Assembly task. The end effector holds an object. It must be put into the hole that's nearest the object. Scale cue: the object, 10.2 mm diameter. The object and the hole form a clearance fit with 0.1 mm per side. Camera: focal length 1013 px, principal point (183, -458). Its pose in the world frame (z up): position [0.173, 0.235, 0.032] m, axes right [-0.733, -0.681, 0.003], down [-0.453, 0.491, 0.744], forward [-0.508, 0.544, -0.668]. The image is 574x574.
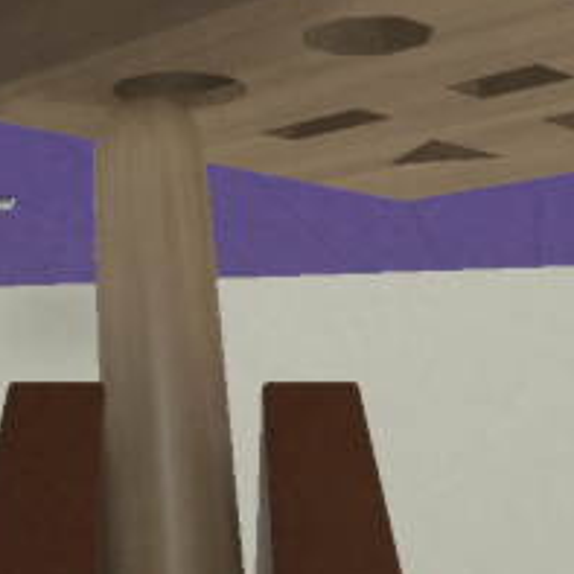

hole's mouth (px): (180, 90)
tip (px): (145, 97)
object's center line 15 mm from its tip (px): (157, 295)
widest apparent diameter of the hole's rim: 112 px
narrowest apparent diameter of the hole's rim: 30 px
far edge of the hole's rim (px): (179, 105)
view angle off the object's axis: 77 degrees
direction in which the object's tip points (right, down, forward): [-0.09, -0.75, 0.66]
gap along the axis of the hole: 0.2 mm
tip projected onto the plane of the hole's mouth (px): (145, 94)
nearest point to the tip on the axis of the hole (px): (180, 93)
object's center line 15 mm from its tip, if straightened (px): (141, 296)
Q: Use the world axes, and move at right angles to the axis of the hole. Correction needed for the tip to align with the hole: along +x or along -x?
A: -x
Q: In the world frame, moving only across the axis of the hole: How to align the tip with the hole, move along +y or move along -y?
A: -y
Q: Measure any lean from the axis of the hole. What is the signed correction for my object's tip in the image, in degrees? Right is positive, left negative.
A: 5°
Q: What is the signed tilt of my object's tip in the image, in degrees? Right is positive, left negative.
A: -5°
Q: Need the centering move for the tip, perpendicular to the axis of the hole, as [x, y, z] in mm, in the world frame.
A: [-1.5, -3.1, 0.0]
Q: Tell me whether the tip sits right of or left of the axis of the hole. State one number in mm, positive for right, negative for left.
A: -3.2
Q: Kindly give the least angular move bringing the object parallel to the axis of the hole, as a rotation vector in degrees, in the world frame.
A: [-3, 4, 0]
